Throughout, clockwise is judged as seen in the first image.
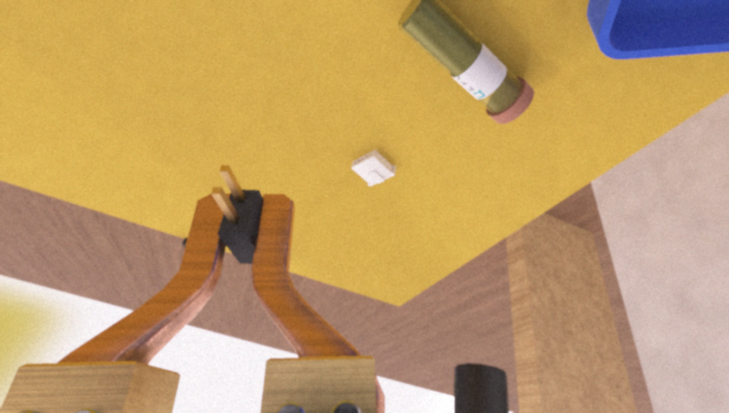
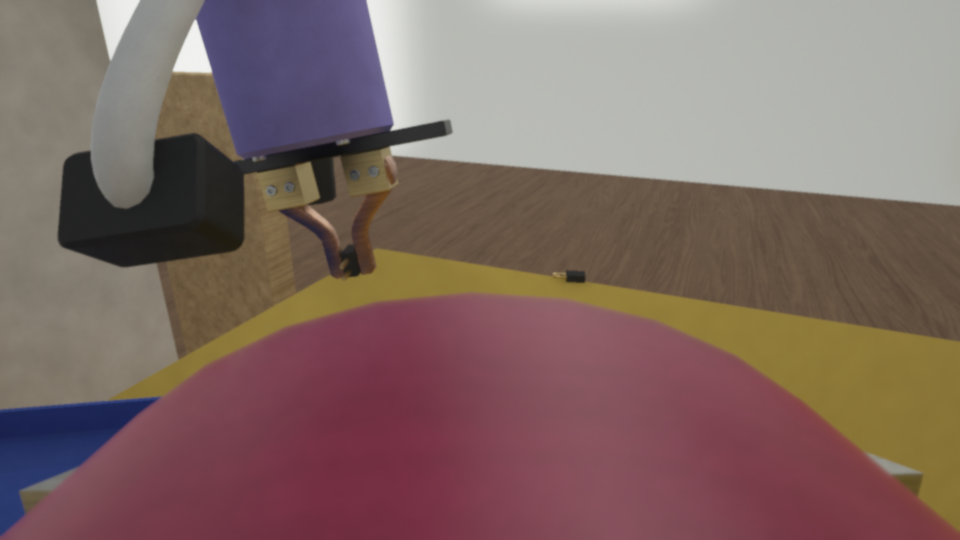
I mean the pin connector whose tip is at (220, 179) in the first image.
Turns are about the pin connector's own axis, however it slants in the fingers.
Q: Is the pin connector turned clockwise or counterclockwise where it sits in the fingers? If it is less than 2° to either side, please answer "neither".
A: clockwise
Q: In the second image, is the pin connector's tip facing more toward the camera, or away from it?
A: toward
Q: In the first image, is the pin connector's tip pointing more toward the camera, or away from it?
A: toward
